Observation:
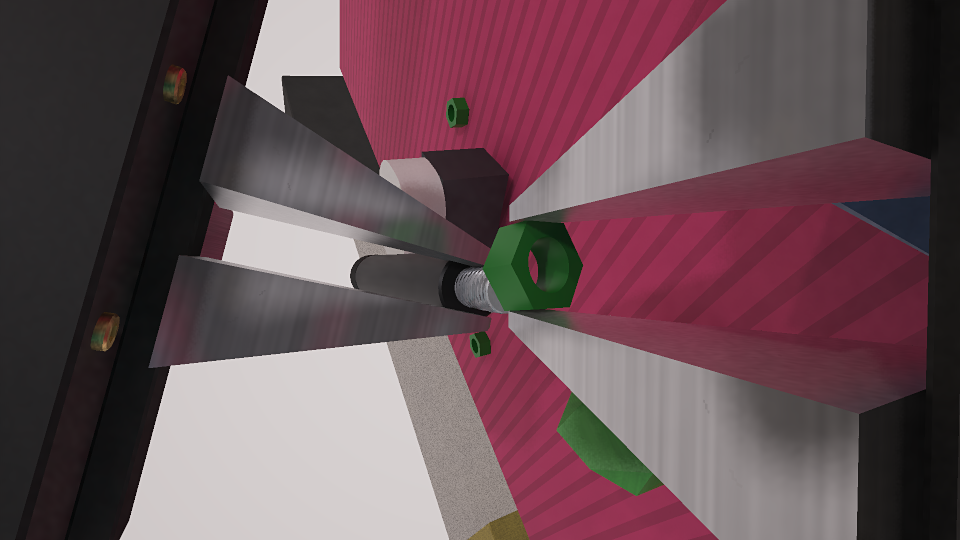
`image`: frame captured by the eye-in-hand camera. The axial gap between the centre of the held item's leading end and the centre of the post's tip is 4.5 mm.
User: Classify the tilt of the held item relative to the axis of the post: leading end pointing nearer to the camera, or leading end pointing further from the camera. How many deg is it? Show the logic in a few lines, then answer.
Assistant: Leading end at (518, 269)
10 mm back along its center line: (555, 263)
If it were straight, that would be at (549, 270)
The difference has a component of 5.9 px further from the camera
At about 4.49 px/mm, that's 5.9 / 4.49 = 1.3 mm
Its tail end leans asin(1.3 / 10) = 7° that way, so its leading end points nearer to the camera
Answer: nearer, 7°
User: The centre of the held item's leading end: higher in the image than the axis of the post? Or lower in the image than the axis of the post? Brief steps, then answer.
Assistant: Leading end at (518, 269), post at (506, 290)
Gap along the axis ≈ 4.5 mm
Pushed straight on, it lands at (507, 269)
Its miss has a component of 21.6 px toward the top of the picture
Scale that way ≈ 4.82 px/mm
Offset = 21.6 / 4.82 = 4.5 mm
Answer: higher
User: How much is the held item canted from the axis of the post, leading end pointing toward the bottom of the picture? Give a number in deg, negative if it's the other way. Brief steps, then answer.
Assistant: Leading end at (518, 269)
10 mm back along its center line: (555, 263)
If it were straight, that would be at (549, 270)
The difference has a component of 7.1 px toward the top of the picture
At about 5.56 px/mm, that's 7.1 / 5.56 = 1.3 mm
Its tail end leans asin(1.3 / 10) = 7° that way, so its leading end points toward the bottom of the picture
Answer: 7
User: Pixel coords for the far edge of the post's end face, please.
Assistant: (525, 291)
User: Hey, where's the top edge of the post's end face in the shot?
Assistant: (508, 267)
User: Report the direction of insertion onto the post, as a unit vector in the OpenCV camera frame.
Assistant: [-0.47, -0.02, 0.88]
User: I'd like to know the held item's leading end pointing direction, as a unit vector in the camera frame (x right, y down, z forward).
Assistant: [-0.59, 0.10, 0.80]
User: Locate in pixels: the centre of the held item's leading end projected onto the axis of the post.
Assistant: (518, 292)
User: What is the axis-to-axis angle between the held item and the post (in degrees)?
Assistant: 11°
